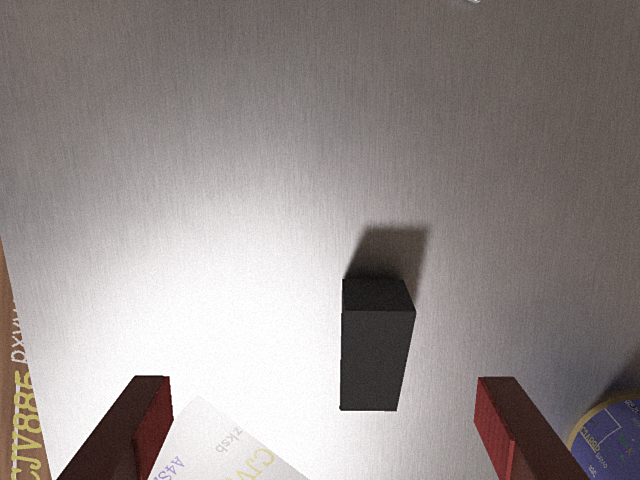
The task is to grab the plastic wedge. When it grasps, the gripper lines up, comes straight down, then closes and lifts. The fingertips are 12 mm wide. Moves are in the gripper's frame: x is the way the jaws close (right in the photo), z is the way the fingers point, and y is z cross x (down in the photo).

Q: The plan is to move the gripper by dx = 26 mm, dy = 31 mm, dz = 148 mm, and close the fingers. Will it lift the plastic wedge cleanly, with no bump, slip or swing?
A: Yes.

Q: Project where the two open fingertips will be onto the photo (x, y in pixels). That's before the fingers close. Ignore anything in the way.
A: [304, 286] and [441, 286]

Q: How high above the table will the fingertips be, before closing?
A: 11 mm

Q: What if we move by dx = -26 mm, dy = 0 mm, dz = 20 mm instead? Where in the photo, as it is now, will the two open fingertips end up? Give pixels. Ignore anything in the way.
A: [97, 355] and [359, 356]

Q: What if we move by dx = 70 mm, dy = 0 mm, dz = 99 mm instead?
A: [405, 260] and [577, 260]

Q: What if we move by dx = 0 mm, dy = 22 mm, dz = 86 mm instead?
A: [235, 320] and [411, 321]
